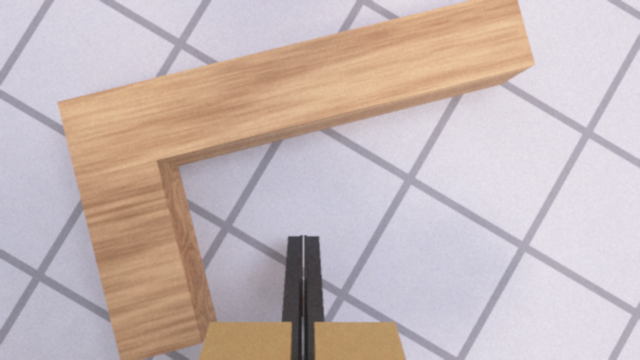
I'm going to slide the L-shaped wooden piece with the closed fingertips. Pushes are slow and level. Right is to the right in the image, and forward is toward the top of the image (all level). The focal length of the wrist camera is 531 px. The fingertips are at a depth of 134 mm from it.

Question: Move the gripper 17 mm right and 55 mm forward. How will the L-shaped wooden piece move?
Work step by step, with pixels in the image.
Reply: The push goes from [303, 278] to [368, 62].
In the image, it goes mostly up.
The center of mass is at [259, 137].
The push's line passes right of the center of mass.
Pushing up, right of the center of mass, turns it counterclockwise.
Answer: It slides, and turns counterclockwise by about 20° (seen from above).
